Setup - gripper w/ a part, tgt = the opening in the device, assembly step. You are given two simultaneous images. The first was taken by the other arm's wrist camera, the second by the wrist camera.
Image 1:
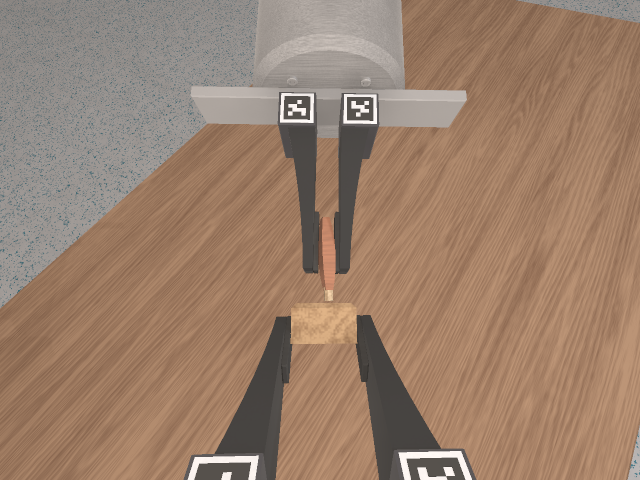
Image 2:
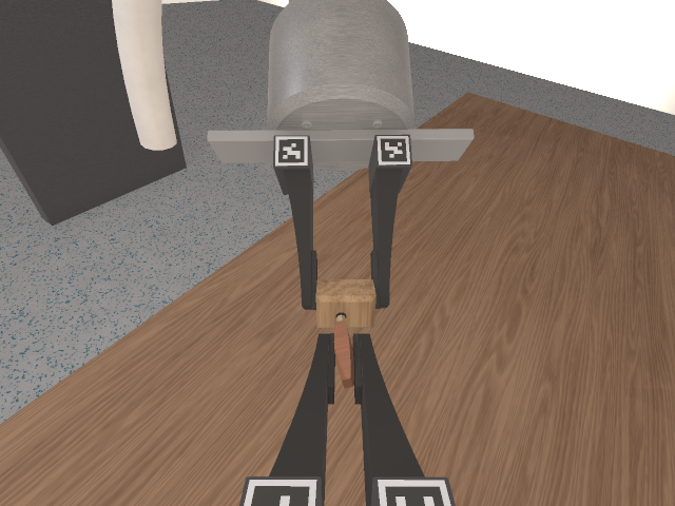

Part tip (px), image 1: x=328, y=300
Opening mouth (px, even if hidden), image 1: x=328, y=303
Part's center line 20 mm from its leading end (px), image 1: x=326, y=255
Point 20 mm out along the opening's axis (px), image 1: x=328, y=258
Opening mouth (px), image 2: x=341, y=316
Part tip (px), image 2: x=341, y=318
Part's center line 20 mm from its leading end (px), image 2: x=344, y=348
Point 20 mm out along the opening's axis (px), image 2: x=342, y=346
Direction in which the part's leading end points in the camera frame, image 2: [-0.06, -0.44, 0.90]
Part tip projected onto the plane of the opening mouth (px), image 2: x=340, y=316
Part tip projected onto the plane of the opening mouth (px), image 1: x=328, y=303

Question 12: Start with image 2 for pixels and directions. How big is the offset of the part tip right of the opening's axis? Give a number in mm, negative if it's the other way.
-0.1

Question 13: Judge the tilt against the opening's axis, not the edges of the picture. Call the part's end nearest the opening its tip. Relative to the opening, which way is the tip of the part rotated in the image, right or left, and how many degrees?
Left, 2 degrees

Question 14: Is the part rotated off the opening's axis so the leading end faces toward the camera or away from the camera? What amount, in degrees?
0°

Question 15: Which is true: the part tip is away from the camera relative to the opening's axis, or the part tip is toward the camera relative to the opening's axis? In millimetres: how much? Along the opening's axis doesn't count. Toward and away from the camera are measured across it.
0.1 mm away

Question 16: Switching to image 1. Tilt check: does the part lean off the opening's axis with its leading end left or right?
Right

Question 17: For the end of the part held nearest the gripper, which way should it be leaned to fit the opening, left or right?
right
